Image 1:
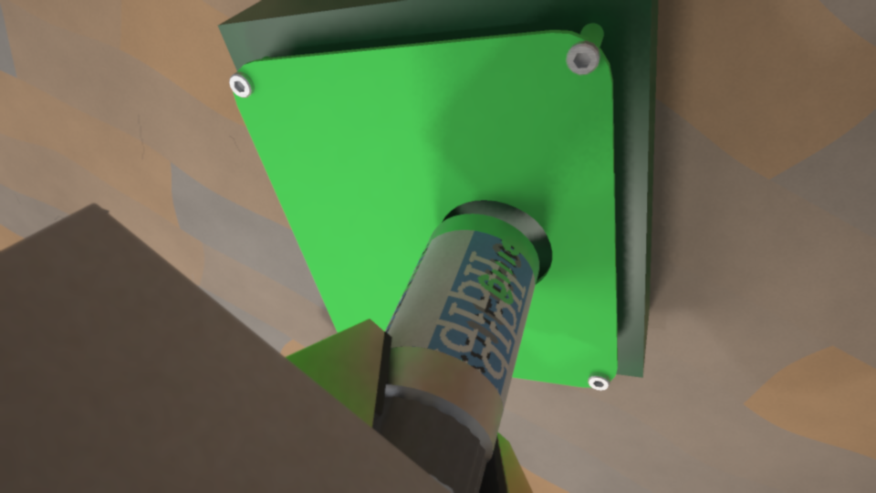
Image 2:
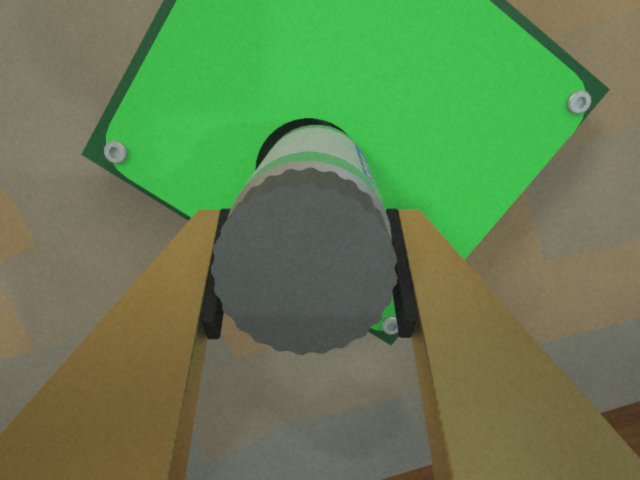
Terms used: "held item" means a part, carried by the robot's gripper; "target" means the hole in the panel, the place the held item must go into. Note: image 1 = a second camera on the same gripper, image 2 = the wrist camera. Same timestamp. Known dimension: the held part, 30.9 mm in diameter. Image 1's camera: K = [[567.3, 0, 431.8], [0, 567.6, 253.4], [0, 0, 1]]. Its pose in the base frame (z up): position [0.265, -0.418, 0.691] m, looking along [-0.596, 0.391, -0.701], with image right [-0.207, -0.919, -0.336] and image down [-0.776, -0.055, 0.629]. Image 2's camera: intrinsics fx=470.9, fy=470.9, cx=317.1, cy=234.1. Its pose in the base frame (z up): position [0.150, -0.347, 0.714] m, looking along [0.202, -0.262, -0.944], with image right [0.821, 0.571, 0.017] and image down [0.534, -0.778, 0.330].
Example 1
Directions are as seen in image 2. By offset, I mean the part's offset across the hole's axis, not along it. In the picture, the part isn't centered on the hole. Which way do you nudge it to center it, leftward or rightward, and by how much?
Leftward, 2.2 mm

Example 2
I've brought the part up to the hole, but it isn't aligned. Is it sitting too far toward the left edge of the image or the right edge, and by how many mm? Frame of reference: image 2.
The right edge, 2.2 mm

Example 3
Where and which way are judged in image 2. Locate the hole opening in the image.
(309, 173)

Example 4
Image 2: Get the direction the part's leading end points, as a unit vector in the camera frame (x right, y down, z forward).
[0.03, -0.34, 0.94]

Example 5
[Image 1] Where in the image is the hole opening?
(493, 248)

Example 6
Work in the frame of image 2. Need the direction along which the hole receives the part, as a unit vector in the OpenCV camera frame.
[-0.02, -0.33, 0.94]

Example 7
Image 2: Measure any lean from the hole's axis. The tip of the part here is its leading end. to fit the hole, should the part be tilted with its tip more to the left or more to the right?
left

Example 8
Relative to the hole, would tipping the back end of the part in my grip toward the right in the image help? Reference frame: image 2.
Yes

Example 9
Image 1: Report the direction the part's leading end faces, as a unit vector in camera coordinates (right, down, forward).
[0.30, -0.65, 0.69]

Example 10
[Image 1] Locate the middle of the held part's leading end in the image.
(484, 254)

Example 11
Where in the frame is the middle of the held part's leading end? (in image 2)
(316, 177)

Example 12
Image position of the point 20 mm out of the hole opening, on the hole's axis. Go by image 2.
(309, 188)

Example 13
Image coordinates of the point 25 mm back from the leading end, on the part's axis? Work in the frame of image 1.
(459, 321)

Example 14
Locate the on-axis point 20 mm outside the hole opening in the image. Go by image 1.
(473, 297)

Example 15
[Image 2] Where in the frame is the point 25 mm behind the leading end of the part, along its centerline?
(313, 199)

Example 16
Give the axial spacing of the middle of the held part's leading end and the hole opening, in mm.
4.9

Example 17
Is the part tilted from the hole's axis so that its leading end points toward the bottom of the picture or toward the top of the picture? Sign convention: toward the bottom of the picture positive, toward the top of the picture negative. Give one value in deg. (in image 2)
0

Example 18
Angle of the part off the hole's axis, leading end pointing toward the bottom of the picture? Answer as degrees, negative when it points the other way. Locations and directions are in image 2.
0

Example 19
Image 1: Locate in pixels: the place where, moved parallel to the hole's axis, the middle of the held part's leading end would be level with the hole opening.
(489, 243)

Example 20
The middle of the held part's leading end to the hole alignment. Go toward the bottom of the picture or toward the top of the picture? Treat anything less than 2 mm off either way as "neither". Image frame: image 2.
neither

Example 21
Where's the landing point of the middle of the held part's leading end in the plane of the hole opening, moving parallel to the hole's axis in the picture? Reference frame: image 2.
(316, 173)
